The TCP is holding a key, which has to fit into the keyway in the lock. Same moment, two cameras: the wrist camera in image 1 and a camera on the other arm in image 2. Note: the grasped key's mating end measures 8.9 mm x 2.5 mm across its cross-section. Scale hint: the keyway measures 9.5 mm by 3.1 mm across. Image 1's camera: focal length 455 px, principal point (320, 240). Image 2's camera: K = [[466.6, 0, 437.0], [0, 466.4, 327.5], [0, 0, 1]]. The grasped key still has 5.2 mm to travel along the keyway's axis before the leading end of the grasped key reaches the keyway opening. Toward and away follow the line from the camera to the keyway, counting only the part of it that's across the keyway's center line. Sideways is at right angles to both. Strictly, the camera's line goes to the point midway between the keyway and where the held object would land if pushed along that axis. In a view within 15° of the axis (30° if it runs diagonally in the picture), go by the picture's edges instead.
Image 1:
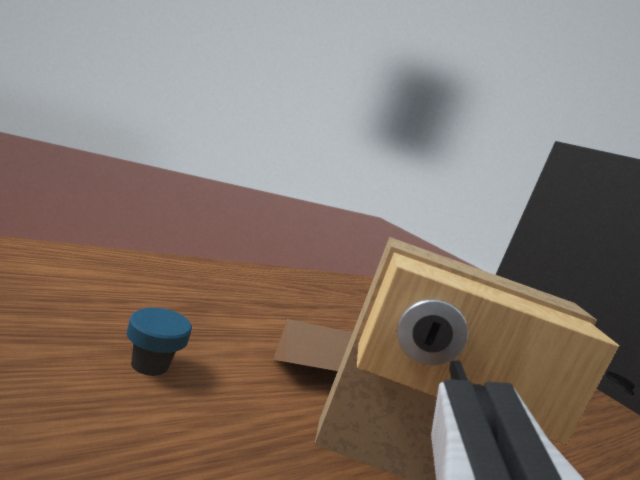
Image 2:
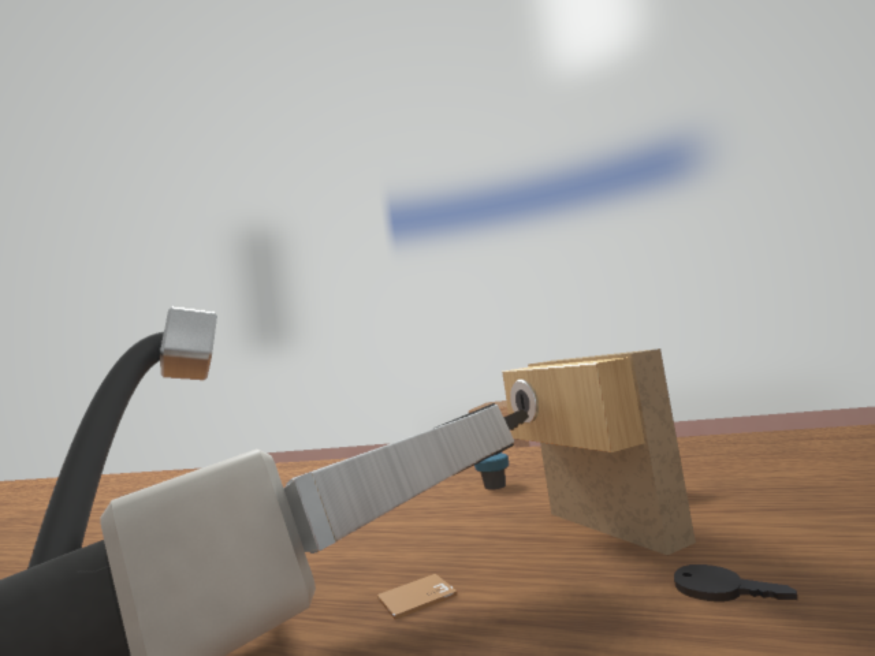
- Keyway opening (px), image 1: (432, 333)
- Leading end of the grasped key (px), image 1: (452, 365)
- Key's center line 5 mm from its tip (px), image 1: (456, 374)
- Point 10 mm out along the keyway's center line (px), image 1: (436, 345)
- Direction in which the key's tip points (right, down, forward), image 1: [0.04, -0.36, 0.93]
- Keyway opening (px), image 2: (522, 401)
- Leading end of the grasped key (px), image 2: (526, 415)
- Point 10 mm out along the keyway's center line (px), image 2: (508, 404)
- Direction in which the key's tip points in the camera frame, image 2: [0.81, -0.22, 0.55]
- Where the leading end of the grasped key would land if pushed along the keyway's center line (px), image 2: (534, 413)
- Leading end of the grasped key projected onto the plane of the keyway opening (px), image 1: (450, 359)
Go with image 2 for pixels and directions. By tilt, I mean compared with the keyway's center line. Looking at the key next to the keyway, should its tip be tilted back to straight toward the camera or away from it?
Its tip should be tilted back toward the camera.
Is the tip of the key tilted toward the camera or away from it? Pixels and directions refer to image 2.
away
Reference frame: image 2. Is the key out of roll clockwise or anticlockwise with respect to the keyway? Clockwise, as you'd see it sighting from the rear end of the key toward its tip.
Anticlockwise
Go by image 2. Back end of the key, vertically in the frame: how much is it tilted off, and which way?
9°, down
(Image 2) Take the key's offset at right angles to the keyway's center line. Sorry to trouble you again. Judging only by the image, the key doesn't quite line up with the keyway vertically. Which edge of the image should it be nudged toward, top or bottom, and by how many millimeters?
Top, 8 mm
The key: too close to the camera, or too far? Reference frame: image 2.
Too close
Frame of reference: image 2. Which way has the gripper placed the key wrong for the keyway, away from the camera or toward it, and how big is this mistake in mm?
Toward the camera, 9 mm.
